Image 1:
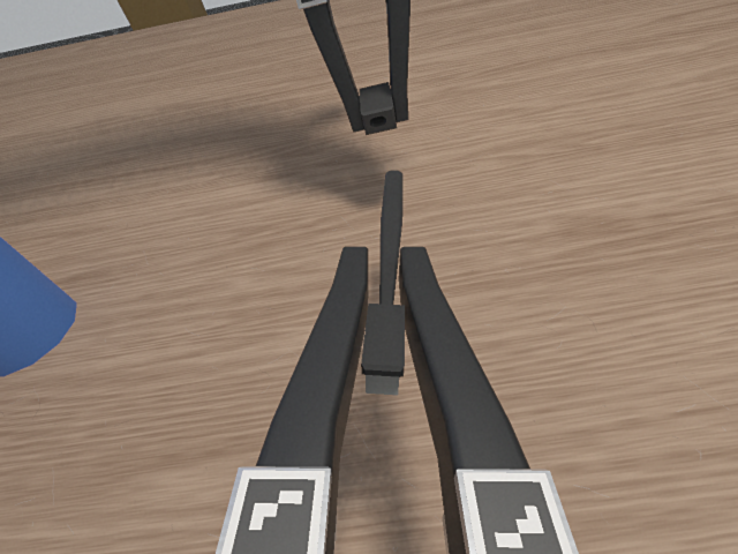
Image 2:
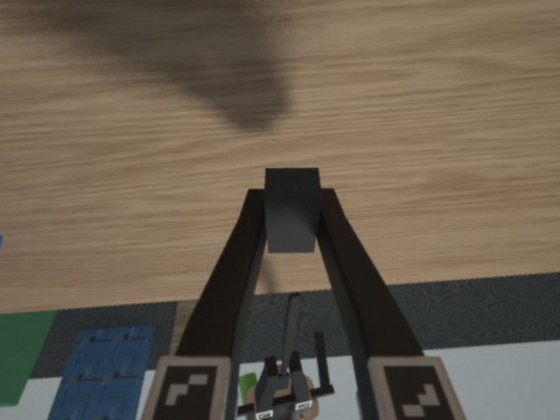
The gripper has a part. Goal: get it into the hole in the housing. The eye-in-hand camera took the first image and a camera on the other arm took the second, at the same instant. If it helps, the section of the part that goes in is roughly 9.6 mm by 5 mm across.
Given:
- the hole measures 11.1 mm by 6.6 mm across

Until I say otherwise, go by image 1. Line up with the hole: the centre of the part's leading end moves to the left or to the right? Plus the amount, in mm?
Left, 5 mm

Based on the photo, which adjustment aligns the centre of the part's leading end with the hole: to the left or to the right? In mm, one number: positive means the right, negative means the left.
-5

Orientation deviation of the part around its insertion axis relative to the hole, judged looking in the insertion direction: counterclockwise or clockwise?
clockwise

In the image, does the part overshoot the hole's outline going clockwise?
Yes.

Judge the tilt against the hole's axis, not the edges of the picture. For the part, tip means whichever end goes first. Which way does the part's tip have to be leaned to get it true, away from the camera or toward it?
Toward

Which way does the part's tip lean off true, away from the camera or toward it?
Away

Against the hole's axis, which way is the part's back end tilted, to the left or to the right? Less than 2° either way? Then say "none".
Left

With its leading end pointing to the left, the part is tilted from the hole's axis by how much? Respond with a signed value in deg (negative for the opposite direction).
-5
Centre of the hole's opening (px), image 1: (377, 121)
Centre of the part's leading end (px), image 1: (394, 172)
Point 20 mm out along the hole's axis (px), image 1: (379, 136)
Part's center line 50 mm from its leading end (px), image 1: (391, 214)
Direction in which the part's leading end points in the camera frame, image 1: [0.08, -0.58, 0.81]
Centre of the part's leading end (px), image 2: (295, 294)
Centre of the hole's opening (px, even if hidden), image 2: (288, 241)
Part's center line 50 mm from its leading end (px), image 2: (289, 336)
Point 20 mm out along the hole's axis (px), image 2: (288, 262)
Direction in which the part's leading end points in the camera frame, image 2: [0.06, -0.80, -0.59]
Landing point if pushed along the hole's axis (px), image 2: (299, 241)
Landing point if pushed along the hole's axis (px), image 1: (386, 120)

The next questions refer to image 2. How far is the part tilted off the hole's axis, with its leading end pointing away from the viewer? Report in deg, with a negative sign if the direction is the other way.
+13

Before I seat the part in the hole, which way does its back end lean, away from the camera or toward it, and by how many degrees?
Toward the camera, by 13 degrees.
